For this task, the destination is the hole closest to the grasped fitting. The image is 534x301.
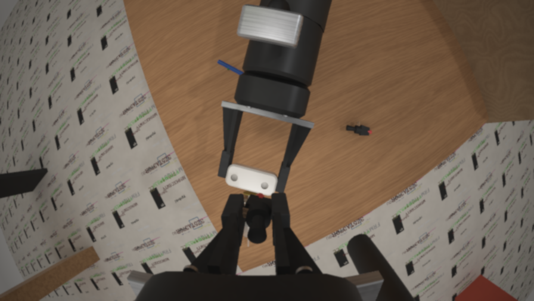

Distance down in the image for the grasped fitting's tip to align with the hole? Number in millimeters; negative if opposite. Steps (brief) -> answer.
Leading end at (260, 197), hole at (264, 185)
Gap along the axis ≈ 60.5 mm
Pushed straight in, it lands at (264, 180)
Its miss has a component of 5.1 px up in the image
Scale that way ≈ 0.99 px/mm
Offset = 5.1 / 0.99 = 5.2 mm
Answer: 5.2
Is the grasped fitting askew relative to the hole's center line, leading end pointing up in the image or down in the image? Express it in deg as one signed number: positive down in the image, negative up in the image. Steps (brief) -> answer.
Leading end at (260, 197)
30 mm back along its center line: (258, 218)
If it were straight, that would be at (255, 210)
The difference has a component of 7.6 px down in the image
At about 1.61 px/mm, that's 7.6 / 1.61 = 4.7 mm
Its back end leans asin(4.7 / 30) = 9° that way, so its leading end points up in the image
Answer: -9
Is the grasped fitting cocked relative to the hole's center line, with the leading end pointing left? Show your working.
Leading end at (260, 197)
30 mm back along its center line: (258, 218)
If it were straight, that would be at (255, 210)
The difference has a component of 2.3 px right
At about 1.73 px/mm, that's 2.3 / 1.73 = 1.3 mm
Its back end leans asin(1.3 / 30) = 2° that way, so its leading end points left
Answer: Yes
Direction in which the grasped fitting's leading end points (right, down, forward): [0.00, -0.21, 0.98]
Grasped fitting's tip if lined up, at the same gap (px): (259, 203)
